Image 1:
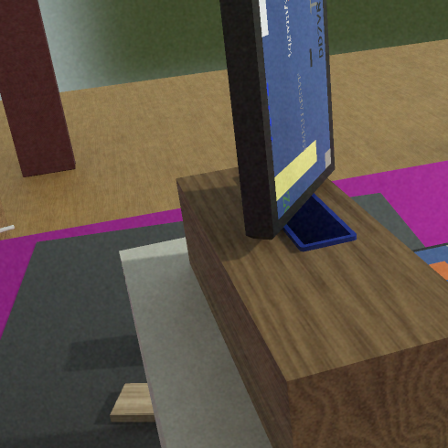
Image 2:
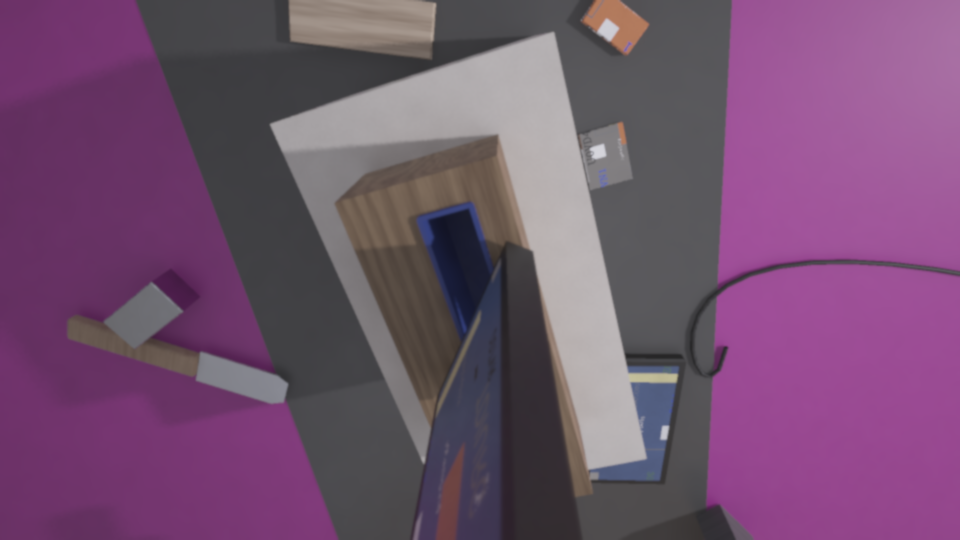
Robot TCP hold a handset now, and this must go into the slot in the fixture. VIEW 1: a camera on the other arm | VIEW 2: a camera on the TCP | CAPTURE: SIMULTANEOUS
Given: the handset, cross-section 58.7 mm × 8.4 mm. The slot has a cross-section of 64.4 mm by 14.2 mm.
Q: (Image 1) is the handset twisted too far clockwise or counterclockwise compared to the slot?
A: clockwise
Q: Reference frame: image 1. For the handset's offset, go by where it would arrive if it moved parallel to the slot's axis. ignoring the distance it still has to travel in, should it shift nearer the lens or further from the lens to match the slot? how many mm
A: further from the lens, 5 mm
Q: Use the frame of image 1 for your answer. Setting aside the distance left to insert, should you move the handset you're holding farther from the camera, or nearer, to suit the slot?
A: Farther
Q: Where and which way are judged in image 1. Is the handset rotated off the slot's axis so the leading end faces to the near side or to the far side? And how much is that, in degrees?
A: 2° to the near side
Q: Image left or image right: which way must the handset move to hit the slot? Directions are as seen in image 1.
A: Image left
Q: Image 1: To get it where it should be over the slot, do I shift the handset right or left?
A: left
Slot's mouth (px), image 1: [291, 200]
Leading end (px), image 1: [295, 202]
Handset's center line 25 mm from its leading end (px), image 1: [289, 124]
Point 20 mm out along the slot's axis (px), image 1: [286, 140]
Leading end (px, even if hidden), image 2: [481, 326]
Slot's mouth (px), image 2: [477, 310]
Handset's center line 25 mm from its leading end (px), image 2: [478, 372]
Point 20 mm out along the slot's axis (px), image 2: [474, 346]
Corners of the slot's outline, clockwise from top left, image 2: [421, 221], [469, 208], [526, 388], [485, 396]
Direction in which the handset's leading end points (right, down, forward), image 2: [0.04, -0.39, 0.92]
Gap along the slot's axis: 1 mm
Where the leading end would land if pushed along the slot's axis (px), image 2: [482, 324]
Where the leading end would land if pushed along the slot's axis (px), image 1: [295, 205]
